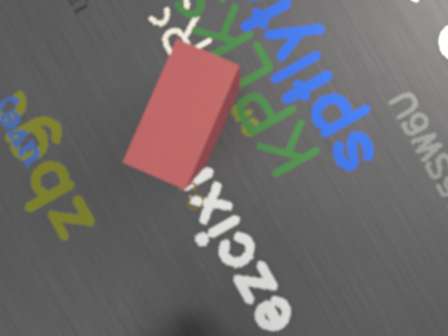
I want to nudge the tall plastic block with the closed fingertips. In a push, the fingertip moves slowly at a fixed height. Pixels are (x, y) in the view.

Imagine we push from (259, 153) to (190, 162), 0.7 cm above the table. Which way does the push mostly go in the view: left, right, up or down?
left

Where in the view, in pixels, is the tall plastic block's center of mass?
(193, 116)

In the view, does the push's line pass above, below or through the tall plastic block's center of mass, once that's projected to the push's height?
Below it

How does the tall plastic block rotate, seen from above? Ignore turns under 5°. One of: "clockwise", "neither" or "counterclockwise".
clockwise
